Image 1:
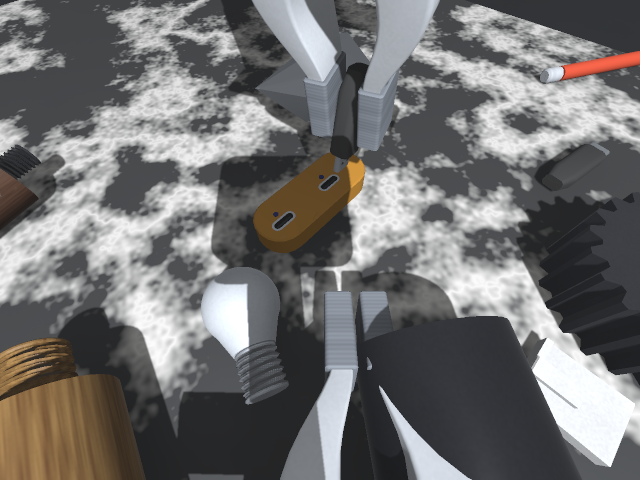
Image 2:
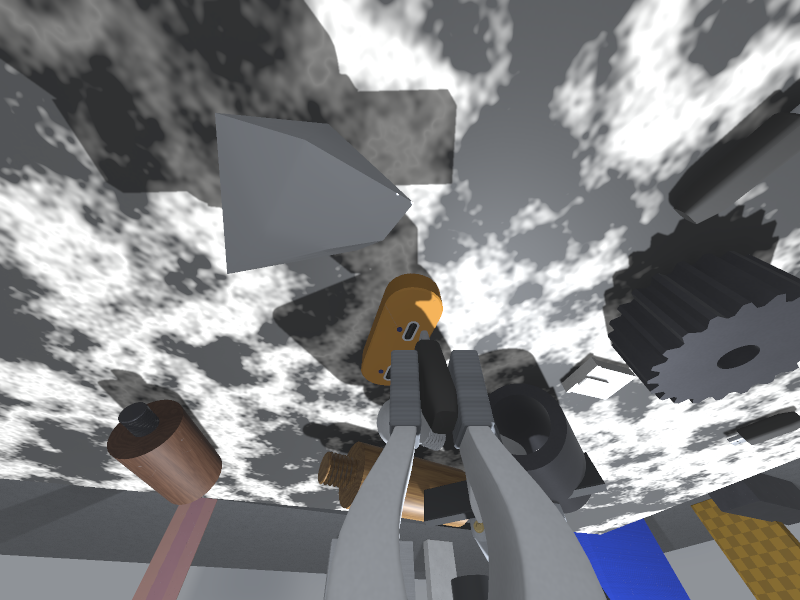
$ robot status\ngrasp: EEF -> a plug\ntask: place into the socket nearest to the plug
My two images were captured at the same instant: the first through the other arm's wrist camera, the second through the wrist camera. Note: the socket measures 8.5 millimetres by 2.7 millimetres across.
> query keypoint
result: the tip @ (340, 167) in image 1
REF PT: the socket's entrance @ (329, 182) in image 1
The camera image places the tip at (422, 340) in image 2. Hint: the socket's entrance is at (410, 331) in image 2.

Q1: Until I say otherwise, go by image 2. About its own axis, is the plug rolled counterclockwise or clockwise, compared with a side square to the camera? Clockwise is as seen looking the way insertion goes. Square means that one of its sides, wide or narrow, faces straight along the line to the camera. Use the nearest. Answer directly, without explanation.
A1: clockwise
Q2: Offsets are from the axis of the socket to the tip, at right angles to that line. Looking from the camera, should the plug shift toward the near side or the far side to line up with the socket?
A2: Far side
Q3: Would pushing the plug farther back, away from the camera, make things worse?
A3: No
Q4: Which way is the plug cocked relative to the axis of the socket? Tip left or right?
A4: left
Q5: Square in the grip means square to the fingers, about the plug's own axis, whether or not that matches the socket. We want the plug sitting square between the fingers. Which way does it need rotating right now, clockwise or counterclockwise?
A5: It needs rotating counterclockwise, by 9°.
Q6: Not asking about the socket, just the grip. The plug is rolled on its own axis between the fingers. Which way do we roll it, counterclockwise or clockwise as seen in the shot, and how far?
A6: Counterclockwise, 9°
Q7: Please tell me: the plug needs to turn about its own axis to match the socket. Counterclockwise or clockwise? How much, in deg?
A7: clockwise, 8 degrees
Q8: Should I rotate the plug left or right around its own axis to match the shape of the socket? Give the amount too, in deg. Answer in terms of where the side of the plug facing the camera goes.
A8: right, 8 degrees
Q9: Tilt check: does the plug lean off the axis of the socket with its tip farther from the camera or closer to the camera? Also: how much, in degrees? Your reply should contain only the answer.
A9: farther, 12 degrees
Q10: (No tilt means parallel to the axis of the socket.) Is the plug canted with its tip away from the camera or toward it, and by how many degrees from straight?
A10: Tip away from the camera, 12°
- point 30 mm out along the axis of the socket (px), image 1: (329, 115)
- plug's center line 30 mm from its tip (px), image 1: (357, 83)
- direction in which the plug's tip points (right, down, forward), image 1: [-0.11, 0.65, 0.75]
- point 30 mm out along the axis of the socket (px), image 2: (416, 405)
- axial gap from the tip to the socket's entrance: 7.2 mm
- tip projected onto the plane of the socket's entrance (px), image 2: (420, 325)
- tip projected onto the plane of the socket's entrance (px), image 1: (339, 180)
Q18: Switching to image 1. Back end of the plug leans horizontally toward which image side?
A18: Right
